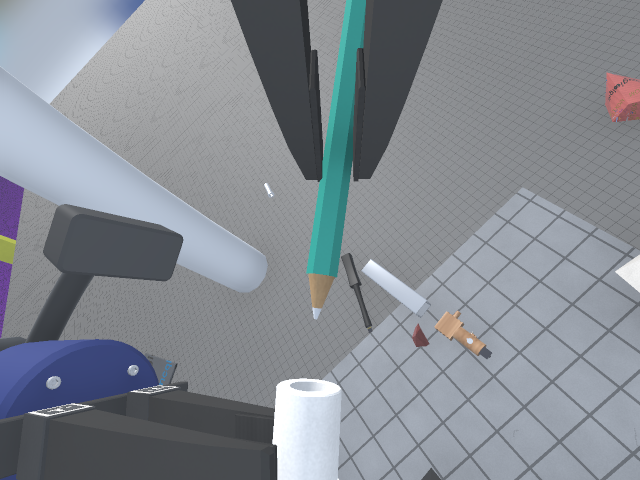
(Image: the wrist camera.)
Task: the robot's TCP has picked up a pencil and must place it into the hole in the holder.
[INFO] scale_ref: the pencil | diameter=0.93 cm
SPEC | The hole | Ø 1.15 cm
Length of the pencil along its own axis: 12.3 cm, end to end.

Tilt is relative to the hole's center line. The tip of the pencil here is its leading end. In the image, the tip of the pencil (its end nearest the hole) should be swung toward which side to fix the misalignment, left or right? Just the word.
right
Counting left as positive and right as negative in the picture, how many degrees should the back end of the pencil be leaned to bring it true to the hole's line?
4.7°
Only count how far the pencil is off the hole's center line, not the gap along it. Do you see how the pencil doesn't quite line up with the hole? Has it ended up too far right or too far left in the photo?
It's ended up too far right.
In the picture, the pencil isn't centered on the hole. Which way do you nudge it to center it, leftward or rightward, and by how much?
Leftward, 0.7 mm
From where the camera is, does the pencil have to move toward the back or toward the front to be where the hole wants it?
back
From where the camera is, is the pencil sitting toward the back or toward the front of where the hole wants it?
front
